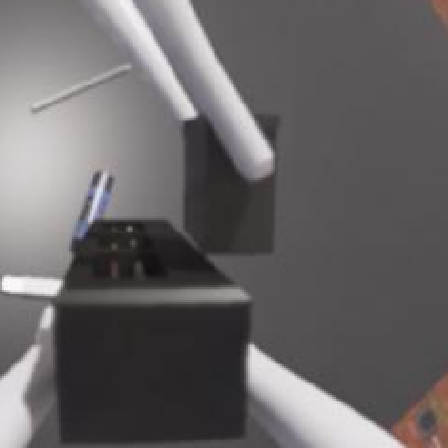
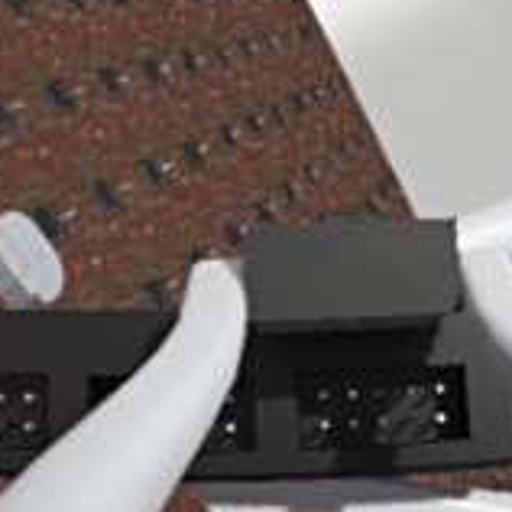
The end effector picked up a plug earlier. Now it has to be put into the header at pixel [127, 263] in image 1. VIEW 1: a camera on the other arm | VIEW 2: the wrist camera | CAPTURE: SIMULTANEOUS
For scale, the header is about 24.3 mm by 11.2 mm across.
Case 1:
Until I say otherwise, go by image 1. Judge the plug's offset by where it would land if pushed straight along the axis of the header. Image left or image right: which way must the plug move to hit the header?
Image left

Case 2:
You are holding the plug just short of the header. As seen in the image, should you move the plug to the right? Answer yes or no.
No

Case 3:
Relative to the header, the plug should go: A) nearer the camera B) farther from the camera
A

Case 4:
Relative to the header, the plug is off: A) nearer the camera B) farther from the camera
B

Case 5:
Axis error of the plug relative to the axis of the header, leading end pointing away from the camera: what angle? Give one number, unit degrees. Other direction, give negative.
3

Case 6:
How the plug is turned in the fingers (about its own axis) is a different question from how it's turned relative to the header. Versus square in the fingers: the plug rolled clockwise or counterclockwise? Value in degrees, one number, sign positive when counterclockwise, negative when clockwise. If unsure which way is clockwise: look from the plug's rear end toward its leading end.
0

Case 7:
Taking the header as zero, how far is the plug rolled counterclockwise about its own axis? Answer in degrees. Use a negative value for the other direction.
0

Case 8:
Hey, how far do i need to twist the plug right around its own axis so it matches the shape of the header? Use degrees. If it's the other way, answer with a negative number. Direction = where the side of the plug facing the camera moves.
0
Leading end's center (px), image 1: (222, 241)
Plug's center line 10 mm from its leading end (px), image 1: (224, 184)
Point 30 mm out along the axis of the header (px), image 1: (129, 77)
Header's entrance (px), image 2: (383, 407)
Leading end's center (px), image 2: (340, 291)
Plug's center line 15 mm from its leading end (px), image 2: (349, 276)
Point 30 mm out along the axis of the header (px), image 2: (402, 409)
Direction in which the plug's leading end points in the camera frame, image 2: [-0.14, 0.34, 0.93]
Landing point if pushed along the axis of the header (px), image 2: (340, 293)
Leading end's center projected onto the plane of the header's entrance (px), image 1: (222, 257)

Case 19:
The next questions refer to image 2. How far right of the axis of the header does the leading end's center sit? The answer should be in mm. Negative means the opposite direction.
-6.2

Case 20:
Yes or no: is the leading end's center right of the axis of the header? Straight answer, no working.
No
